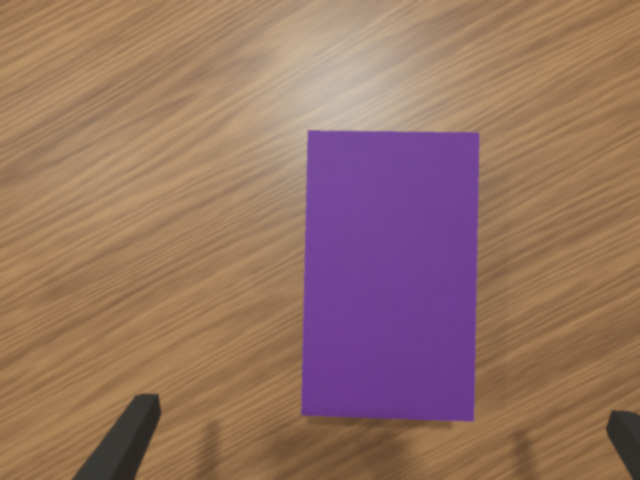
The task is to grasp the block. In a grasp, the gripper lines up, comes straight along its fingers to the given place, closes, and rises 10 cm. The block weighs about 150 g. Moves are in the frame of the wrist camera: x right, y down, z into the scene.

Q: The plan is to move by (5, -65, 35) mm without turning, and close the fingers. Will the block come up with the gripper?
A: No

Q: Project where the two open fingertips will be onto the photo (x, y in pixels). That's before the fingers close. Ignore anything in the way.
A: (215, 147) and (557, 152)

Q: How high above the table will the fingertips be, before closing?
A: 41 mm
